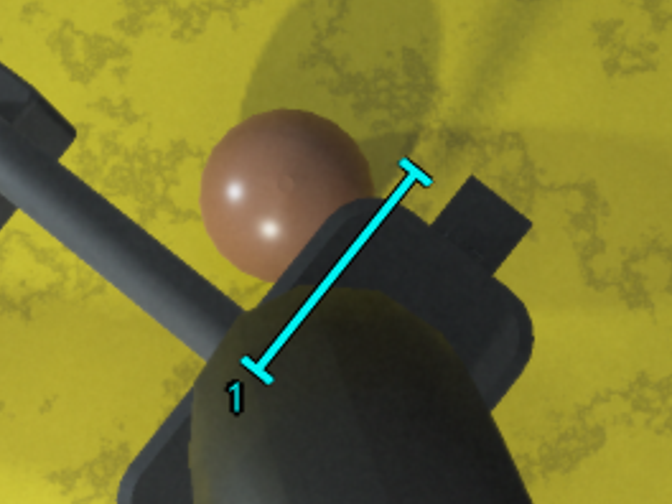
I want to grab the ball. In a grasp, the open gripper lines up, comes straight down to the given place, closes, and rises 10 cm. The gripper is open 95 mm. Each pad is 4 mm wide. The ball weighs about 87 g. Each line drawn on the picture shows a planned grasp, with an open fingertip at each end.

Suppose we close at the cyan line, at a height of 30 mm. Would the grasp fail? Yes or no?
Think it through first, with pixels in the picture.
Open fingertips: [257, 370] and [415, 172]
Way in: clear.
The fingers overlap it by 15 mm from their tips.
They only catch its edge, so the first finger pushes it aside.
Answer: Yes
